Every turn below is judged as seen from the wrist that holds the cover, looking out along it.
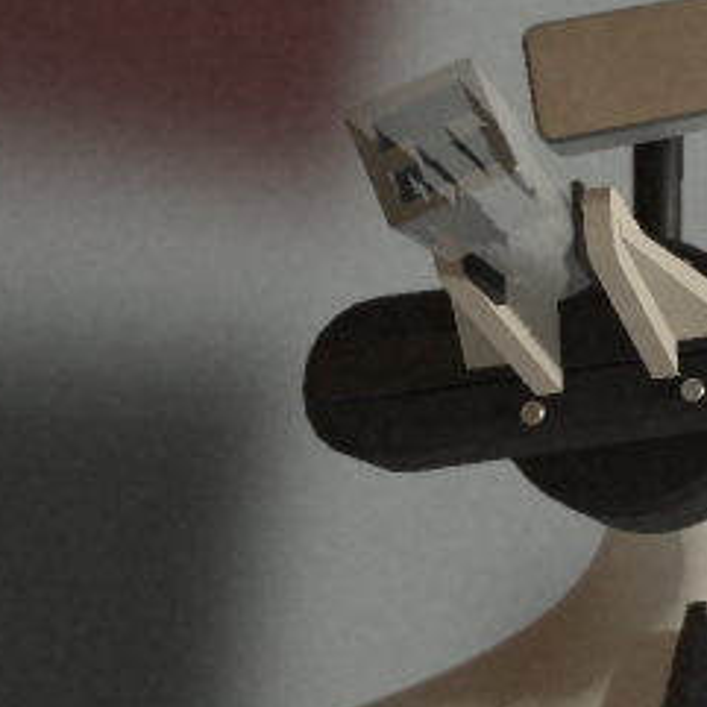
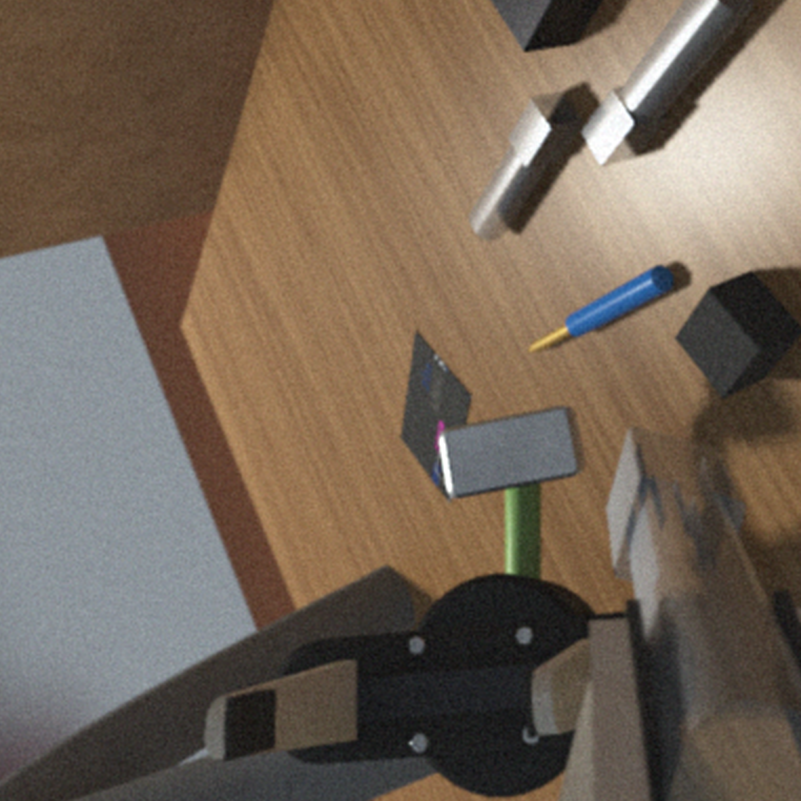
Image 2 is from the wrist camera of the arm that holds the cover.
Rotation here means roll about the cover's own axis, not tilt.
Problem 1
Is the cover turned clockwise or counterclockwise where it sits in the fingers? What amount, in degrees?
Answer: Clockwise, 19 degrees
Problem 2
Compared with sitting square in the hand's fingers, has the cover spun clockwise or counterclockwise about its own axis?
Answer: Clockwise
